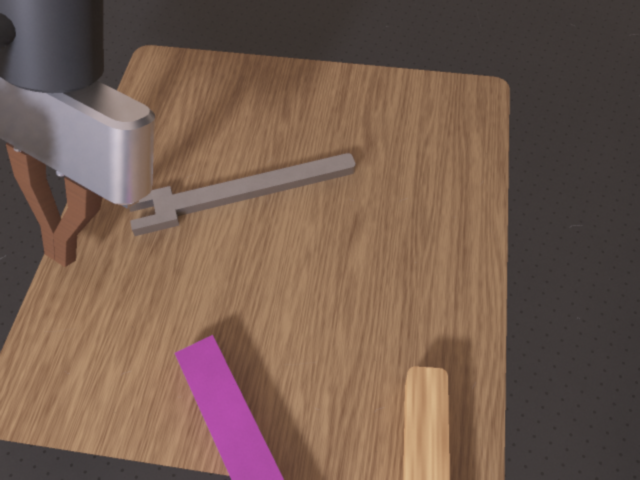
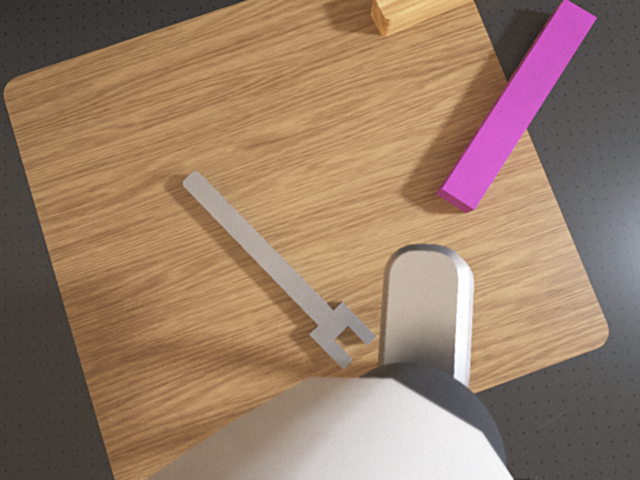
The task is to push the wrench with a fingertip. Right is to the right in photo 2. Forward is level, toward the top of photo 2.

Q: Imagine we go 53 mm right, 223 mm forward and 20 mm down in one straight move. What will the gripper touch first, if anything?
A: The bar
